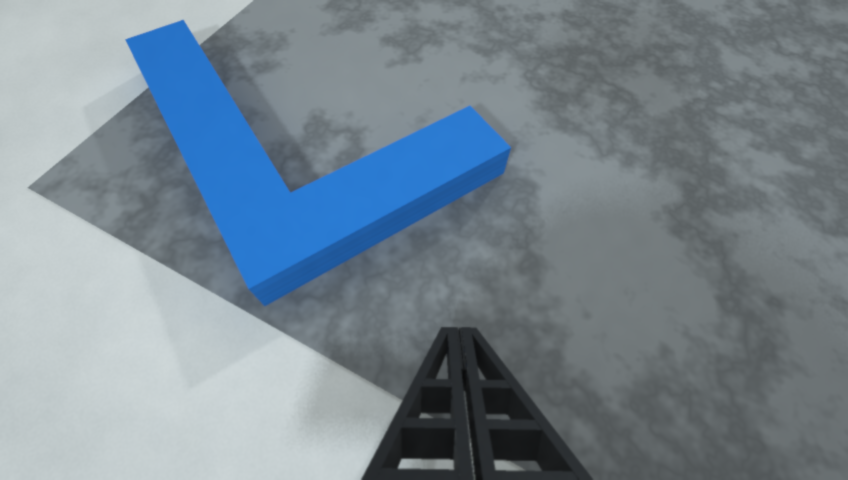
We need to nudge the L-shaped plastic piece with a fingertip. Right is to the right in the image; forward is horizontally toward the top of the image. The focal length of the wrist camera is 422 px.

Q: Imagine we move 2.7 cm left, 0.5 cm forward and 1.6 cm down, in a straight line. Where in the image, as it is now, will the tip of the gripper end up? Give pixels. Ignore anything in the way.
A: [364, 335]

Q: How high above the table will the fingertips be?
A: -0.6 cm

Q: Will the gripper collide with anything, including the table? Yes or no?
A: Yes

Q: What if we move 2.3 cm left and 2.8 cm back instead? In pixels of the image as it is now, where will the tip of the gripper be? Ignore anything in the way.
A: [365, 452]
